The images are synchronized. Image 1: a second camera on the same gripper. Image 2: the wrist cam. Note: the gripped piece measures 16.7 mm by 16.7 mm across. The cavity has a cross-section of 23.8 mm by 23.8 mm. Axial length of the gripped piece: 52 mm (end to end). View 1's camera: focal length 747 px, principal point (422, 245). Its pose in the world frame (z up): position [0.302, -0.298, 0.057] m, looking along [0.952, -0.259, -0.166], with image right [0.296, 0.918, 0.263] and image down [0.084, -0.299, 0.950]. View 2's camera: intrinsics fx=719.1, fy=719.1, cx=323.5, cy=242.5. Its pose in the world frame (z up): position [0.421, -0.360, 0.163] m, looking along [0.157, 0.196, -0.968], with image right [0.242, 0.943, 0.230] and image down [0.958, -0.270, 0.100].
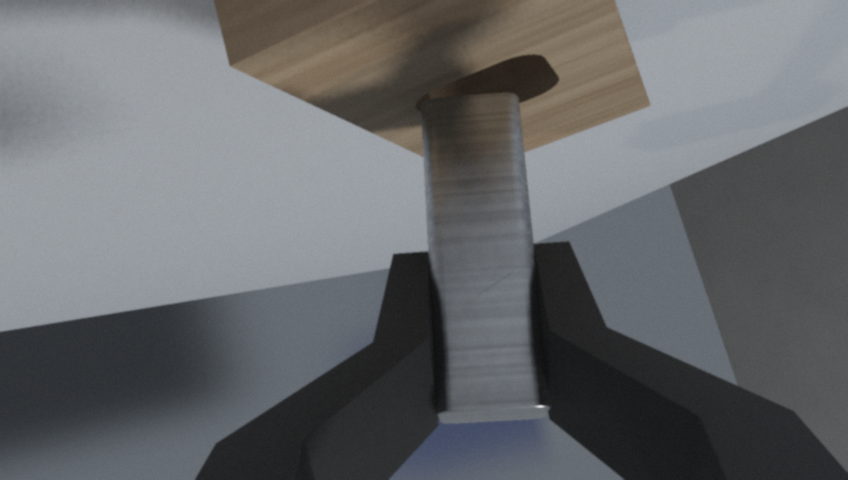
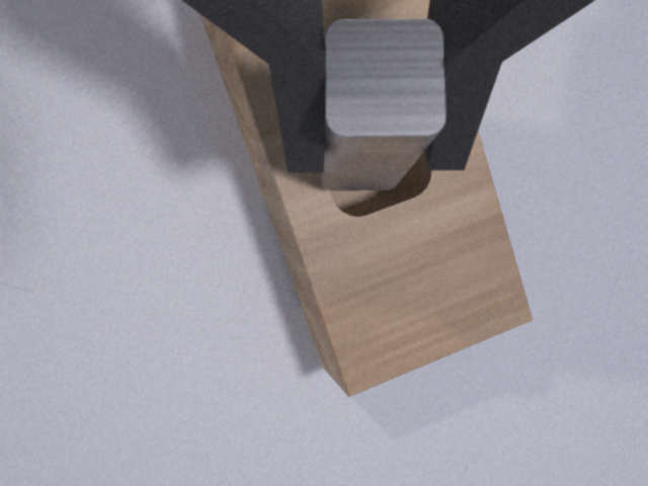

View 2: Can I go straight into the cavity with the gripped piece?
No. Swing the gripped piece's rear end 11° toward the bottom of the picture and 11° away from the viewer, pivoting on its leading end. Turn it 19° anticlockwise, as seen from its rear end. Shift the gripped piece 4.6 mm away from the viewer. Then push it straight in.
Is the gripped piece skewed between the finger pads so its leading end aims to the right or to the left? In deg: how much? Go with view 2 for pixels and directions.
0°
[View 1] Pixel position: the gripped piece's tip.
(470, 119)
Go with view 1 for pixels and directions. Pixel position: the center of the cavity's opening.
(489, 93)
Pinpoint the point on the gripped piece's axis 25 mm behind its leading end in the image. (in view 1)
(480, 252)
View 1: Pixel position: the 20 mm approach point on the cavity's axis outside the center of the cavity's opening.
(521, 198)
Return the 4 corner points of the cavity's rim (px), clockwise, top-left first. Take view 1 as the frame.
(404, 101), (537, 46), (565, 85), (451, 130)
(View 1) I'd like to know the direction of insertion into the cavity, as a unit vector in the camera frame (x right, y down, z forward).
[-0.26, -0.95, 0.17]
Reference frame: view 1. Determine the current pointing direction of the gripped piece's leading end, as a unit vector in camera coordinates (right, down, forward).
[-0.05, -0.94, 0.33]
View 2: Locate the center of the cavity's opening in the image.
(374, 155)
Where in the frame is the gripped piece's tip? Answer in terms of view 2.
(358, 151)
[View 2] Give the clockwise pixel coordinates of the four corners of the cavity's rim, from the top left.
(306, 119), (407, 85), (438, 188), (341, 224)
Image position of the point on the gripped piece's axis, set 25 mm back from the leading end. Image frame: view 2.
(369, 123)
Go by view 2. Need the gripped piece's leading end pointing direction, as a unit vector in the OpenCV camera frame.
[-0.02, 0.07, 1.00]
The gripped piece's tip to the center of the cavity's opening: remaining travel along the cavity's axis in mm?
3.9 mm
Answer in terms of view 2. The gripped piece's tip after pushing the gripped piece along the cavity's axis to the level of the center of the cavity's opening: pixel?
(353, 151)
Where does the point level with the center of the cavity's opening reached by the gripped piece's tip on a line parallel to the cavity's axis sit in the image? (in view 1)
(464, 98)
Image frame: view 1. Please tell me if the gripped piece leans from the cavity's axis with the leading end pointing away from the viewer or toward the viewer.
Away
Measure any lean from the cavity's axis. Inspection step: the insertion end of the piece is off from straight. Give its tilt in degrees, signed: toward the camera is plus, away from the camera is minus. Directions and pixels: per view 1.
-12°
